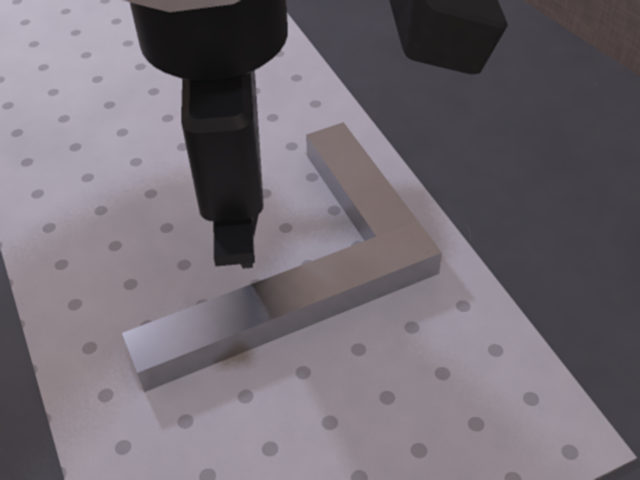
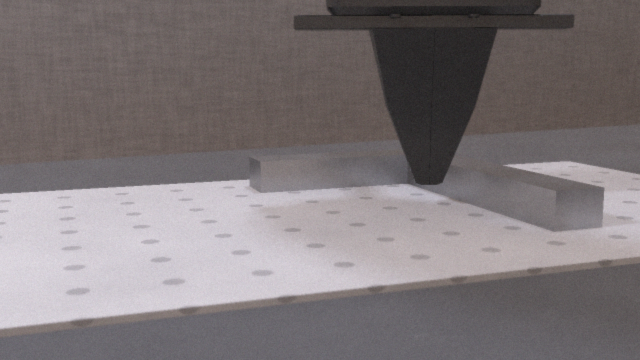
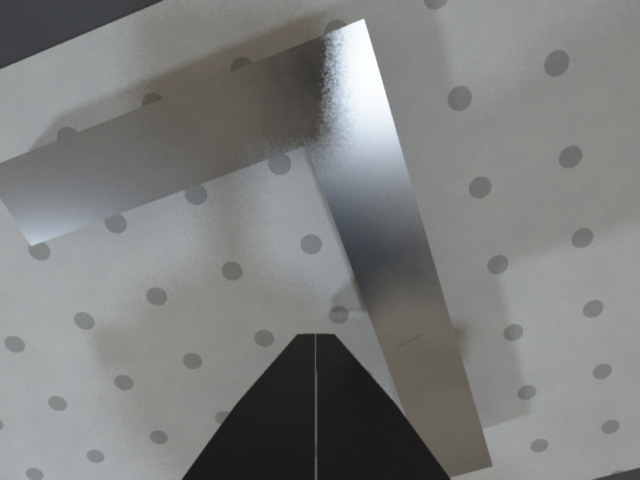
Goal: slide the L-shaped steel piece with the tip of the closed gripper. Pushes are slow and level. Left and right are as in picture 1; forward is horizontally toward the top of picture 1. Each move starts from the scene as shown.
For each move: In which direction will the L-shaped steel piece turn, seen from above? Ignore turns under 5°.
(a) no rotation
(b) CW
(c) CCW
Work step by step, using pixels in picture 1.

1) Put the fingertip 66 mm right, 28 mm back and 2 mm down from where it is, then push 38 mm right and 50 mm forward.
Center of mass: [315, 257]
Path: [388, 307] to [459, 224]
Looking along the push, its line passes 45 mm right of the center of mass.
Pushing on the right turns it counterclockwise.
Answer: c

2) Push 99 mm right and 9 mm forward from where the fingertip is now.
Center of mass: [315, 257]
Path: [247, 260] to [449, 242]
Looking along the push, its line passes 1 mm left of the center of mass.
The fingertip meets that side 70° from head-on, so it slides along it, and the force ends up left of the center of mass.
That turns it clockwise.
Answer: b

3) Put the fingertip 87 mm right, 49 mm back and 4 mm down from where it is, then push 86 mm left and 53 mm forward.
Center of mass: [315, 257]
Path: [436, 348] to [251, 259]
Looking along the push, its line passes 15 mm left of the center of mass.
Pushing on the left turns it clockwise.
Answer: b

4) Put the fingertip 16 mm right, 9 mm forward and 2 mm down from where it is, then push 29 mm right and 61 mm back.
Center of mass: [315, 257]
Path: [281, 247] to [341, 350]
Looking along the push, its line passes 12 mm right of the center of mass.
Pushing on the right turns it counterclockwise.
Answer: c

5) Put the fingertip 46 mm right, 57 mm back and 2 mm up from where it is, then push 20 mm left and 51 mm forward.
Center of mass: [315, 257]
Path: [344, 356] to [301, 266]
Looking along the push, its line passes 9 mm left of the center of mass.
Pushing on the left turns it clockwise.
Answer: b
